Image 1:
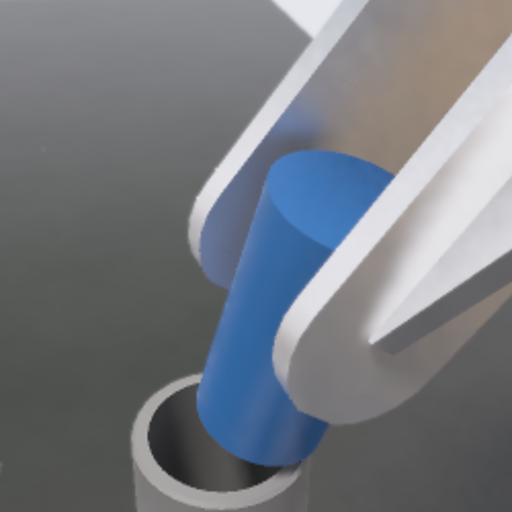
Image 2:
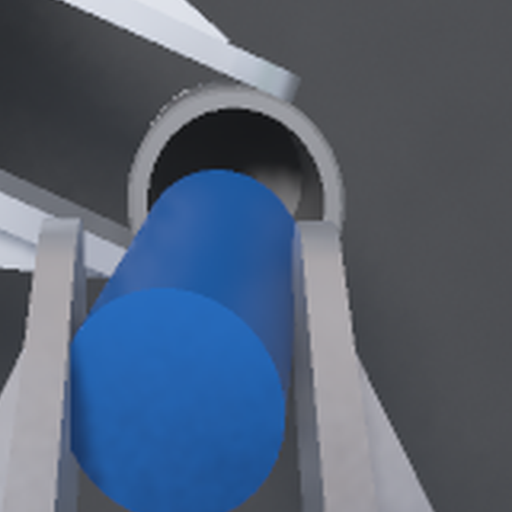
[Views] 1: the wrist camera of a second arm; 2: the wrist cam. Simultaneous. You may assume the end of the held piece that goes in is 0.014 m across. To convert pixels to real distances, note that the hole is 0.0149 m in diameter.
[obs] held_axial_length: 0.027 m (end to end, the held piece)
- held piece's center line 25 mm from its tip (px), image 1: [342, 221]
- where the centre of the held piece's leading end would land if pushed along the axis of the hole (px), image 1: [259, 430]
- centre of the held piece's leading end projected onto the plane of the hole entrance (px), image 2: [221, 247]
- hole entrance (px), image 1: [221, 432]
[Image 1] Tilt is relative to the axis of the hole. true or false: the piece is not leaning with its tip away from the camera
false
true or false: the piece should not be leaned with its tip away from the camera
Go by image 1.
true
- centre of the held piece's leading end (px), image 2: [221, 251]
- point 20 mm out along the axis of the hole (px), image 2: [244, 226]
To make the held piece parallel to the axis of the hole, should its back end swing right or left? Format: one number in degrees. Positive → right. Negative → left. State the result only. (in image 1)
-16
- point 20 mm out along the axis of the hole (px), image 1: [219, 278]
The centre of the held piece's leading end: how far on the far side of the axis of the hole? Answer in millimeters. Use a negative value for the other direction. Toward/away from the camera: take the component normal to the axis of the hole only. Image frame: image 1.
0
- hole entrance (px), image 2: [235, 200]
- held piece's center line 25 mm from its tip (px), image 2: [175, 390]
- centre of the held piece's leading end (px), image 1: [259, 411]
